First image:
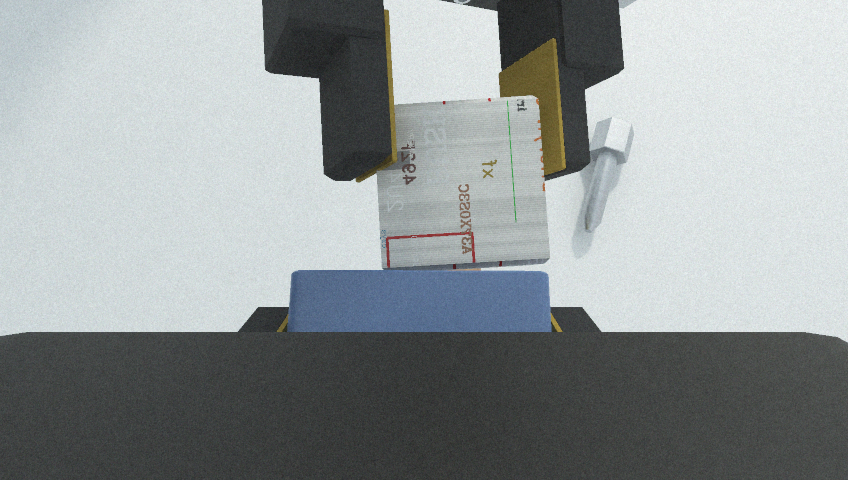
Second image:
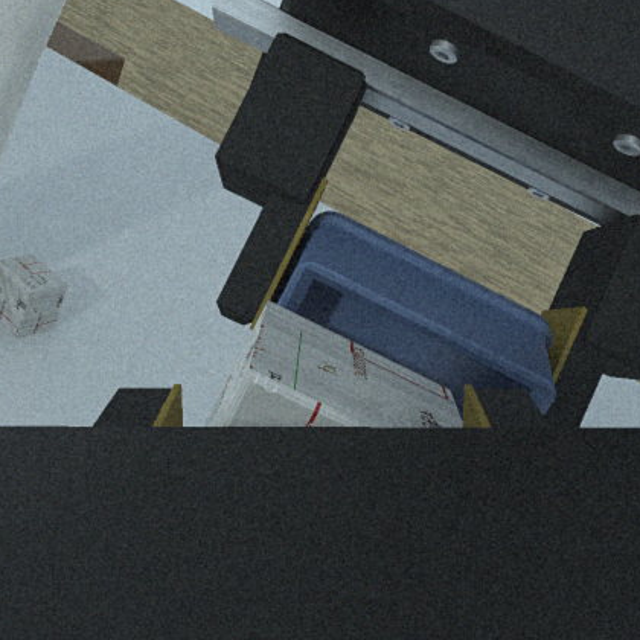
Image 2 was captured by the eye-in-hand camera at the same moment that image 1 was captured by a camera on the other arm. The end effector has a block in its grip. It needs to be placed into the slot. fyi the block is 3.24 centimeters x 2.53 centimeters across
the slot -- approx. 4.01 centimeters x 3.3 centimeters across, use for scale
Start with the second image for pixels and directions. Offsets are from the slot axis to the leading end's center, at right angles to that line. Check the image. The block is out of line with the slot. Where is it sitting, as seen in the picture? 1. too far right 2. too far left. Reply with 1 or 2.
2
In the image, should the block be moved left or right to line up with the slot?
Right
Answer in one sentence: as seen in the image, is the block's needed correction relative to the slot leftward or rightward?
Its needed correction is rightward.
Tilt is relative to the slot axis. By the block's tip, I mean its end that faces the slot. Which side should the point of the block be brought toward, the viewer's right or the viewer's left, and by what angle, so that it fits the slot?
The viewer's right, 6.3°
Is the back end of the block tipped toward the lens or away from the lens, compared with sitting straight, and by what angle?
Toward the lens, 9.7°
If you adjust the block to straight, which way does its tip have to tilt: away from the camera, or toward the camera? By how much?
Toward the camera, 9.7 degrees
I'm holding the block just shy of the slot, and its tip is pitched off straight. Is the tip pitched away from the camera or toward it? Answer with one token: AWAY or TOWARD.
AWAY
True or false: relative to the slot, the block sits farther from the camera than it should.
False
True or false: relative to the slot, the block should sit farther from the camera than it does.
True
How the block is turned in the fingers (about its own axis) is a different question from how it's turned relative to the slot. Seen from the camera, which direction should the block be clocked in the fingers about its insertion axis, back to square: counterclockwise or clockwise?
counterclockwise
